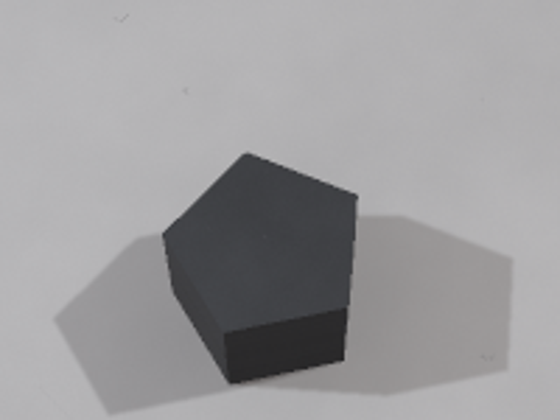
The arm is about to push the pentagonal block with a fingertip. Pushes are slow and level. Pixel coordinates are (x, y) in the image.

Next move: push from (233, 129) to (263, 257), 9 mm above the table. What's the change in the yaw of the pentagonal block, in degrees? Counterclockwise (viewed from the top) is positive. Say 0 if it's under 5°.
0
